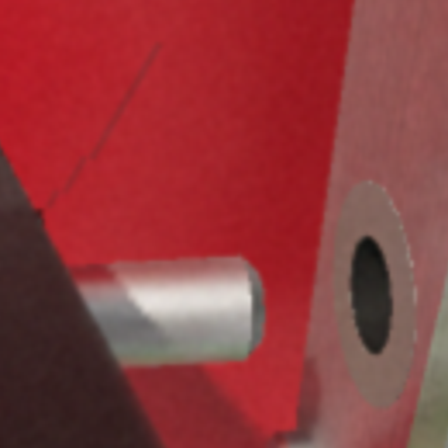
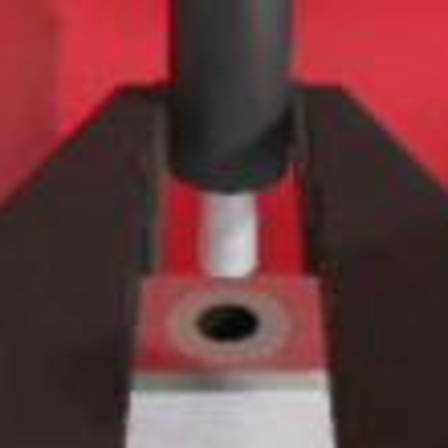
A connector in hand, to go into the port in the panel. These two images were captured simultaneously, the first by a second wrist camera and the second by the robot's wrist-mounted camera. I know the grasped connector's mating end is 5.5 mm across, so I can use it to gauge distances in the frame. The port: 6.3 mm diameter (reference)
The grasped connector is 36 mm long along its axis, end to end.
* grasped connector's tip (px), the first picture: (256, 307)
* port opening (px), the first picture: (370, 295)
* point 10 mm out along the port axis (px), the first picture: (180, 313)
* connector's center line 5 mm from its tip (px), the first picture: (160, 313)
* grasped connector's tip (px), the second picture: (227, 270)
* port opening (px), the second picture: (227, 323)
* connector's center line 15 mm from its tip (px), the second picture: (229, 126)
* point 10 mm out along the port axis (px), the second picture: (227, 233)
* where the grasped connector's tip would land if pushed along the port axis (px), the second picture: (227, 323)
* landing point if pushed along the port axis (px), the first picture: (371, 296)
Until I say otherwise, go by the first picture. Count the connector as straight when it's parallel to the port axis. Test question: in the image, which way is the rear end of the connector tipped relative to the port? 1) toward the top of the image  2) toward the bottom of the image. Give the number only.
1
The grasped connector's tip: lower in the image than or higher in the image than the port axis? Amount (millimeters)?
0.1 mm lower
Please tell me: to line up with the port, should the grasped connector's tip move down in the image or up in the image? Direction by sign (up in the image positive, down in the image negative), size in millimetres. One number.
0.1
